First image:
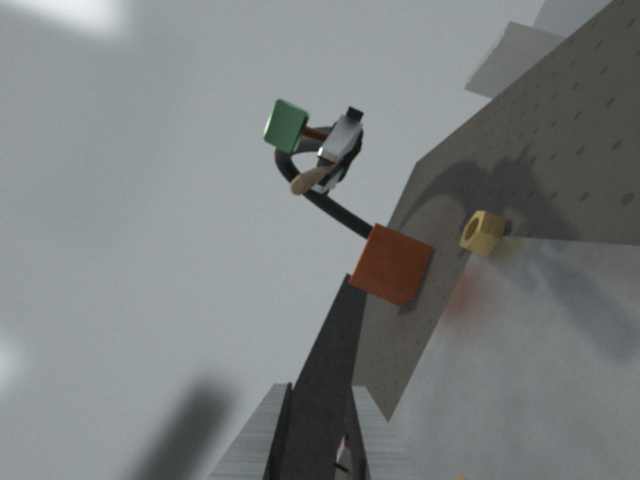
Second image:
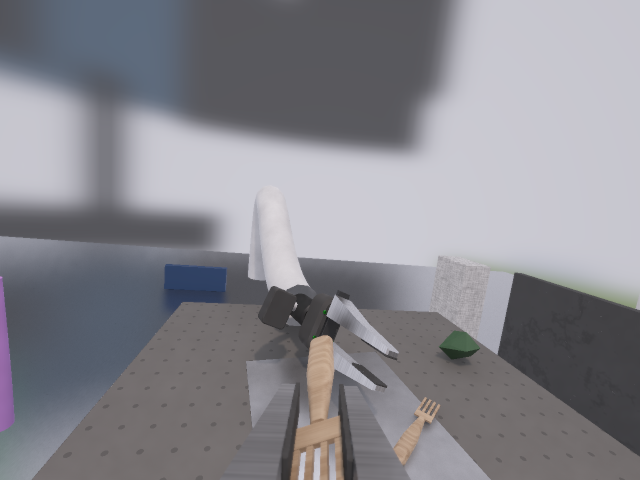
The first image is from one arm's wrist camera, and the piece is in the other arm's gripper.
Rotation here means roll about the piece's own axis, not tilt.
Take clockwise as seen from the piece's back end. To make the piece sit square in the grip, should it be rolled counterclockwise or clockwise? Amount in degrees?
21° clockwise

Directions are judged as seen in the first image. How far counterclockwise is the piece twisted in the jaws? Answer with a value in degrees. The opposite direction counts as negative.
-21
